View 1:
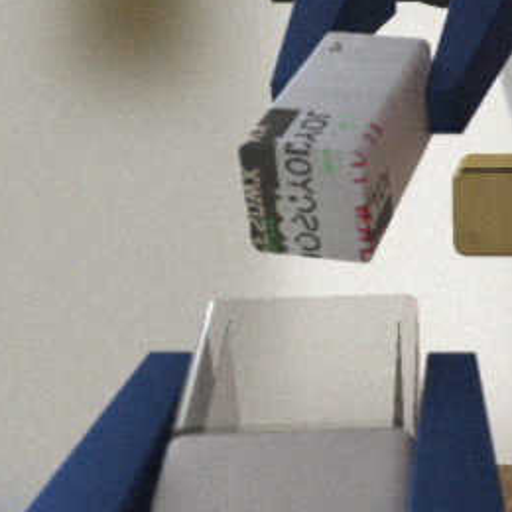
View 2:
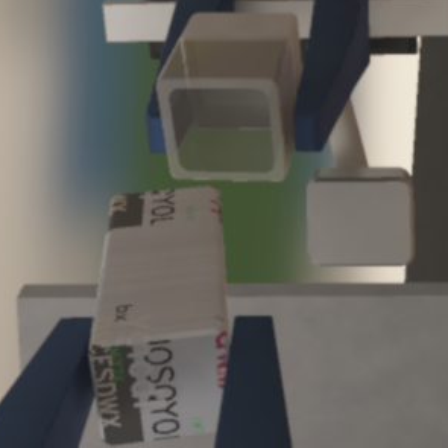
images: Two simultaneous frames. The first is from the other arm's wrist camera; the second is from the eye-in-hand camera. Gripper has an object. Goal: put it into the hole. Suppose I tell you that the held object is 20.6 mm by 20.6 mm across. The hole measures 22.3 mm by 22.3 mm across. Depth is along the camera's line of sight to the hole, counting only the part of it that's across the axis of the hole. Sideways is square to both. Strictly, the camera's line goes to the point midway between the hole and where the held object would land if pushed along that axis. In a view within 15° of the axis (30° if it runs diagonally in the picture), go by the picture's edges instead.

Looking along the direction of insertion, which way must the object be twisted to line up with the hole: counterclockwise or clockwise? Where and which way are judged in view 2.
counterclockwise
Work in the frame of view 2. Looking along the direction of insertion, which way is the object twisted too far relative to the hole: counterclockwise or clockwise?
clockwise
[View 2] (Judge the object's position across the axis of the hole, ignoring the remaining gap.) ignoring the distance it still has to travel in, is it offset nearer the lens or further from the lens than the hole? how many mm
further from the lens, 5.9 mm
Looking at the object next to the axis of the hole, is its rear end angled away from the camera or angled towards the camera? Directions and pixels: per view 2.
Towards
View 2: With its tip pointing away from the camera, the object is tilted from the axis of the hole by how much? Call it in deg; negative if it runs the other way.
+9
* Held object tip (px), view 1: [304, 206]
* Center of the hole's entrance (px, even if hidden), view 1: [318, 371]
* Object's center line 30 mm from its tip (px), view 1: [366, 106]
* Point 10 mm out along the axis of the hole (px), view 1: [325, 315]
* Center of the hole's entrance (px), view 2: [222, 131]
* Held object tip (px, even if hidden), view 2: [169, 233]
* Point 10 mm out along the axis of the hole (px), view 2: [212, 158]
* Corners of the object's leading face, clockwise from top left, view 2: [113, 195], [216, 186], [222, 268], [123, 279]
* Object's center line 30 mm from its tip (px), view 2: [165, 347]
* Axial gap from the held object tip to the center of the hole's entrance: 28.5 mm
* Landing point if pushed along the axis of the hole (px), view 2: [203, 147]
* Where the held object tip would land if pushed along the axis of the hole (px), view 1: [279, 349]
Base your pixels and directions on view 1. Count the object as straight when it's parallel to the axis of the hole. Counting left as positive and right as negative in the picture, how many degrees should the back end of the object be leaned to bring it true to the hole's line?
15°
